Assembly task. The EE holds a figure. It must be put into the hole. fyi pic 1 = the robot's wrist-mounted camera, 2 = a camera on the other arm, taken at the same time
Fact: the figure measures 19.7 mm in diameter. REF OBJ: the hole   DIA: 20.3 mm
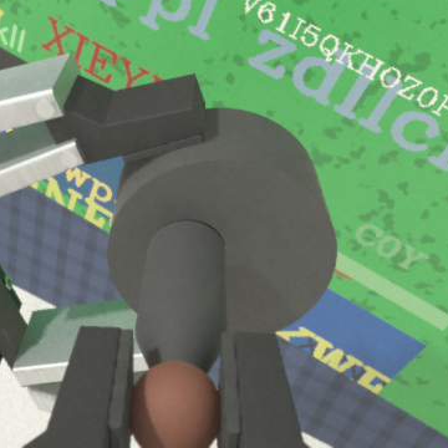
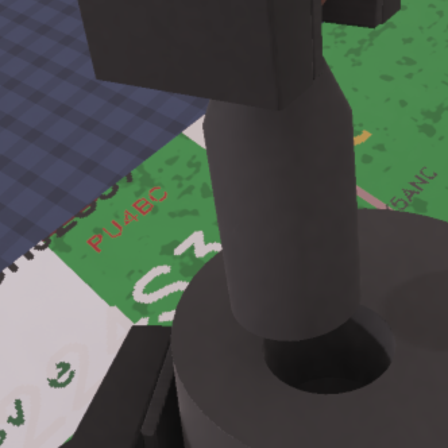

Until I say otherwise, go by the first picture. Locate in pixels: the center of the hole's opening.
(187, 250)
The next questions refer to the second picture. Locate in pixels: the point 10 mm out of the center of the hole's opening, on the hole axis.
(328, 290)
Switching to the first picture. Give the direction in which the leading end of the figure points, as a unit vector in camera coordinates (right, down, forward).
[0.07, -0.44, 0.90]
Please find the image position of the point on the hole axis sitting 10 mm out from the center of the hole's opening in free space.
(187, 275)
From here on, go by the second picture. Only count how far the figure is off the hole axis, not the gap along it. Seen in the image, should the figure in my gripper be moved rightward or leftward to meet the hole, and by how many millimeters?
Rightward, 4.7 mm
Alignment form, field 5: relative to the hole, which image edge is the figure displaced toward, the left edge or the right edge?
Left edge
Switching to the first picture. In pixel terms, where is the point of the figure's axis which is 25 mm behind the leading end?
(182, 318)
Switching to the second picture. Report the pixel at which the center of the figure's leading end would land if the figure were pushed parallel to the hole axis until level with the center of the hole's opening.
(298, 334)
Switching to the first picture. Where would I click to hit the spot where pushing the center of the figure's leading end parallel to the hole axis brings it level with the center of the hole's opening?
(187, 235)
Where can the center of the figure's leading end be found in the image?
(187, 252)
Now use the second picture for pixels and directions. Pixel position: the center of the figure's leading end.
(296, 296)
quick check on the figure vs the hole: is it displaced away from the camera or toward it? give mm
away from the camera, 2.1 mm
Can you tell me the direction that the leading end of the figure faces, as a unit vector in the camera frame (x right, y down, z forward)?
[0.04, 0.89, 0.45]
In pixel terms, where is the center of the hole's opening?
(329, 343)
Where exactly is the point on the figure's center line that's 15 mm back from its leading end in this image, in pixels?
(288, 213)
